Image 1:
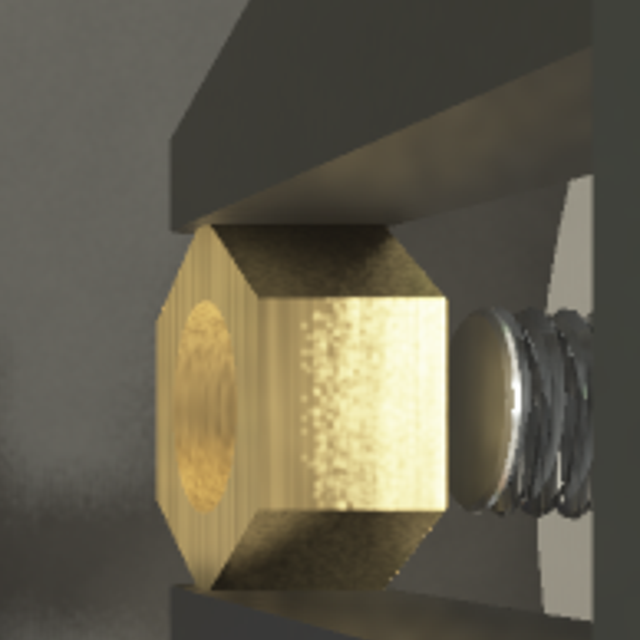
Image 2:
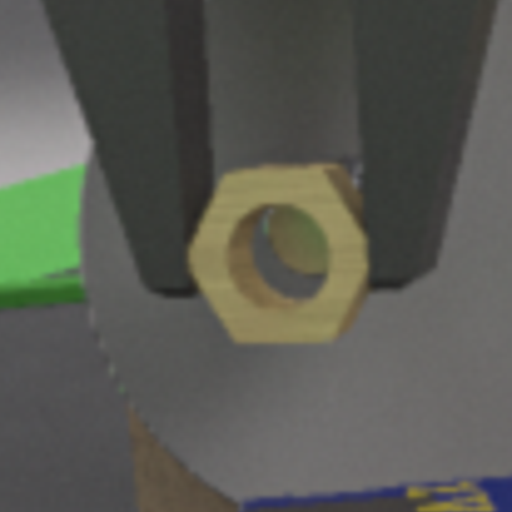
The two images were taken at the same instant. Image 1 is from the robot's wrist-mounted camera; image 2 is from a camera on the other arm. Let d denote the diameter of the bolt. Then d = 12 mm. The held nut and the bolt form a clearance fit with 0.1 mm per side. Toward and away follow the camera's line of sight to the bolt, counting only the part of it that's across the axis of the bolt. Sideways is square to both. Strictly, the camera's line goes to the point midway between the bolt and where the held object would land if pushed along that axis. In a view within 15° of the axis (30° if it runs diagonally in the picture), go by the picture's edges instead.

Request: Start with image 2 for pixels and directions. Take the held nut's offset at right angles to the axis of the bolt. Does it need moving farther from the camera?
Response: No.

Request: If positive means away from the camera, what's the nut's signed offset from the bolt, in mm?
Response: +0.8 mm

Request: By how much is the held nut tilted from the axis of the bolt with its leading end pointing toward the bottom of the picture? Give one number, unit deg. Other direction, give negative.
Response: +2.9

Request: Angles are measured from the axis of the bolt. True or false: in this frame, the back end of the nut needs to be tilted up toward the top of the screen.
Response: False

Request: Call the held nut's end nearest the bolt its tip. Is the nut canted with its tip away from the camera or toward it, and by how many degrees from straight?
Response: Tip away from the camera, 4.0°

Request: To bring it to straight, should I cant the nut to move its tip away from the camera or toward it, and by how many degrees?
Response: Tip toward the camera, 4.0°
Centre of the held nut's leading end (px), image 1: (380, 407)
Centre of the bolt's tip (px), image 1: (469, 410)
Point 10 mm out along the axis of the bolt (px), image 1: (288, 404)
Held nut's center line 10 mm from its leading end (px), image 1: (206, 407)
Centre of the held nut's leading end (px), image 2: (301, 248)
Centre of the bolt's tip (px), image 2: (311, 228)
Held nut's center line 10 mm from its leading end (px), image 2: (278, 257)
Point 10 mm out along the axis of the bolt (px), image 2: (286, 242)
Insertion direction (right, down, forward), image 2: [0.29, -0.29, 0.91]
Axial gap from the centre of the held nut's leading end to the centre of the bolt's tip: 4.4 mm
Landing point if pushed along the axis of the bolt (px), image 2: (312, 242)
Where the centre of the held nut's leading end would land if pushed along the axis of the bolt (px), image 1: (459, 410)

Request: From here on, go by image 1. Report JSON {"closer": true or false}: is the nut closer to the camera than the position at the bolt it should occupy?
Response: {"closer": false}

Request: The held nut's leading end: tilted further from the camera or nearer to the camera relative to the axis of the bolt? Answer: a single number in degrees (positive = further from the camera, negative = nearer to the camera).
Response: +4.4

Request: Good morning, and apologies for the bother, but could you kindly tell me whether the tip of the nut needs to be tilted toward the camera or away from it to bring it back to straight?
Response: Toward
